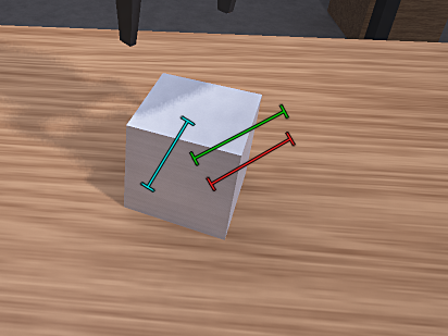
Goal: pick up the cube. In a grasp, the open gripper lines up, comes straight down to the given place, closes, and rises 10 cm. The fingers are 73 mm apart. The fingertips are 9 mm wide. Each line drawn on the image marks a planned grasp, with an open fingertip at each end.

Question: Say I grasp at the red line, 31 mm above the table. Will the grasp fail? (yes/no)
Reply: yes
